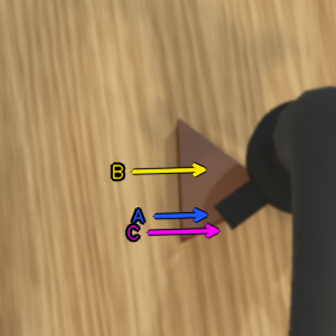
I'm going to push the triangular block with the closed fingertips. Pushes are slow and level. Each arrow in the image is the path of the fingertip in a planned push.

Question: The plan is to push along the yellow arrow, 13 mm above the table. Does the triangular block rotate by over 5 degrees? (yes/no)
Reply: yes
